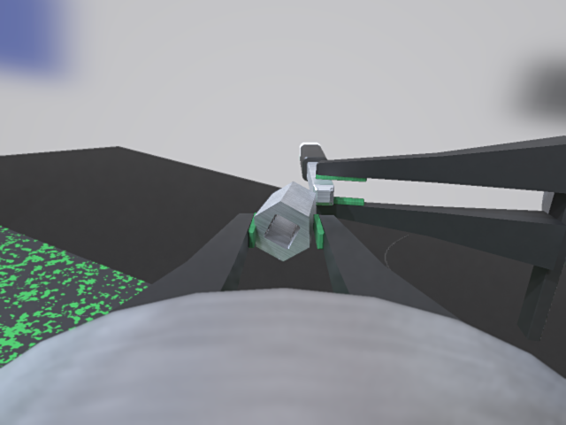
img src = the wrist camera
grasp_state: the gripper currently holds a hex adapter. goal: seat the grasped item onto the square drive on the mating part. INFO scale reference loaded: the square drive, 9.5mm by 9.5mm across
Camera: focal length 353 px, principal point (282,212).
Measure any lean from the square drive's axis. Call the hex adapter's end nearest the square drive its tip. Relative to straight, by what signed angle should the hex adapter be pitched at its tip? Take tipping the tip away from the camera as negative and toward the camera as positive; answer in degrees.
+4.9°

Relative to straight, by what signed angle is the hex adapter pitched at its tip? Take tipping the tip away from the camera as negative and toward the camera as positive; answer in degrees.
-4.9°

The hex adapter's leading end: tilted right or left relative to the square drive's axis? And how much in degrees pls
Right, 7.0°

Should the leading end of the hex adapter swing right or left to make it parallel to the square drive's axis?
Left

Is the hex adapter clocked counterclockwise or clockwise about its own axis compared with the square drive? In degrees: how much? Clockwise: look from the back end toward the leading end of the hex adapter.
Clockwise, 26.1°

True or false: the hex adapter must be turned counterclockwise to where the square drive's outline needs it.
True

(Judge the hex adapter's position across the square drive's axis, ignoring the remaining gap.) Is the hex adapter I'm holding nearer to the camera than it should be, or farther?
It's farther than it should be.
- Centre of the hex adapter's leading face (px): (294,205)
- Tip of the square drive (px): (323,196)
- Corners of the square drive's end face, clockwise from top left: (315,187), (332,188), (331,204), (314,204)
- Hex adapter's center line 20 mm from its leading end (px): (288,218)
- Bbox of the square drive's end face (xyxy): [314, 187, 332, 204]
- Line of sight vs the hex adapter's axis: 16.3°
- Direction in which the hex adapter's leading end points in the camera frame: [0.15, -0.27, 0.95]
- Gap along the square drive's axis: 2 mm
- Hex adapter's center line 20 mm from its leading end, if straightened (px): (295,221)
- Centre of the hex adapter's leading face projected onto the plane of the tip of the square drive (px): (294,204)
